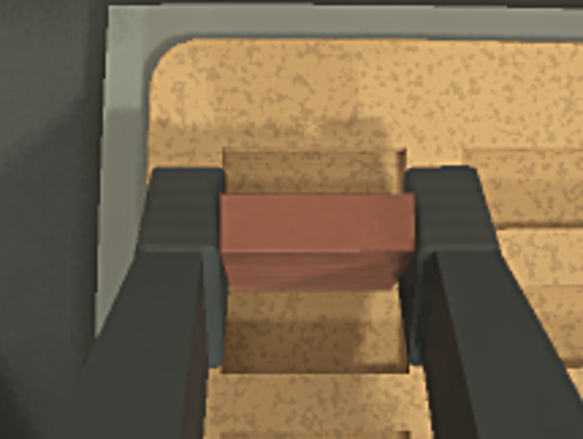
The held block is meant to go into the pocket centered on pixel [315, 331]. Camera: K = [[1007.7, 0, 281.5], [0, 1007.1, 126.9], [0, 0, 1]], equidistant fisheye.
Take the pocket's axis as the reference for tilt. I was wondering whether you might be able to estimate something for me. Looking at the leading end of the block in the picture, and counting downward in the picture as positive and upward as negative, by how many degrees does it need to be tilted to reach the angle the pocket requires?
-5°

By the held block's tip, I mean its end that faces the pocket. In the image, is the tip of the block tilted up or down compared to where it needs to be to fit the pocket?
down

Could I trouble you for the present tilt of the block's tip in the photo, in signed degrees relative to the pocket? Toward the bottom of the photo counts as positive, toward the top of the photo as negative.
+5°

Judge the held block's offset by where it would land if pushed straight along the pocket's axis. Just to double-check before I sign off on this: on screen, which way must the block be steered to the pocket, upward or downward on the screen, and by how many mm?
Downward, 7 mm

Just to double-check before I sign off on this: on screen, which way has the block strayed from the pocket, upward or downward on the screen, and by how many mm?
Upward, 7 mm

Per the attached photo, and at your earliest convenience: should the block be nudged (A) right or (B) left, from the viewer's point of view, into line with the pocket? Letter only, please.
A
